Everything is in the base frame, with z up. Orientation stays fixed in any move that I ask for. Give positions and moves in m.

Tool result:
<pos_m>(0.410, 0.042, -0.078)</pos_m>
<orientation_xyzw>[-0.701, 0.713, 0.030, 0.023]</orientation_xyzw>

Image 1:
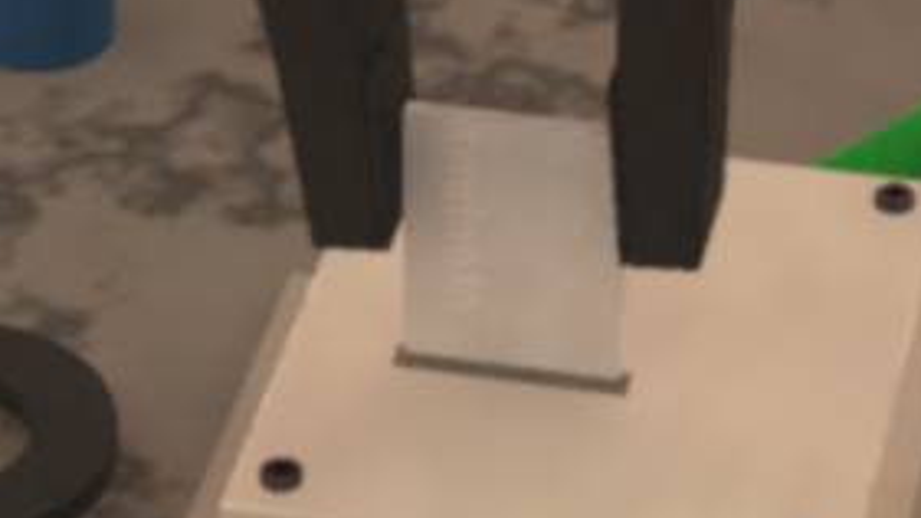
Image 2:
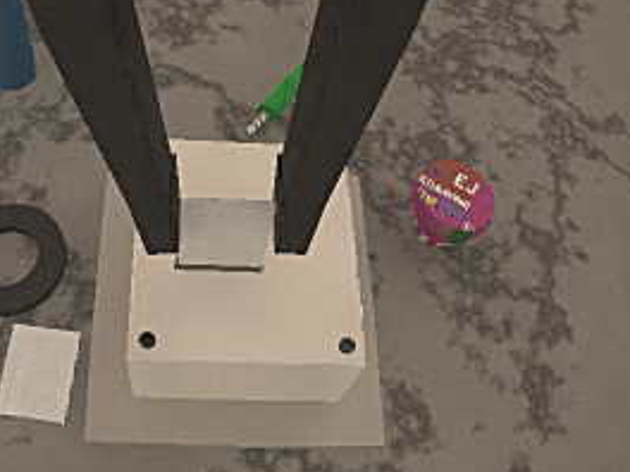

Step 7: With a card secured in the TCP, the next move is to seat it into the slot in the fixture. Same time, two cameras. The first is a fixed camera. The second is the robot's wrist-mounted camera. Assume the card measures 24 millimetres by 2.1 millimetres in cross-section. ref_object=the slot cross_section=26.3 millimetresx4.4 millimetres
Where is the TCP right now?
(0.410, 0.042, -0.078)
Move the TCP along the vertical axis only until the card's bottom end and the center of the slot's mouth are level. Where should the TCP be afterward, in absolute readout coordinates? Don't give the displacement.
(0.410, 0.042, -0.079)
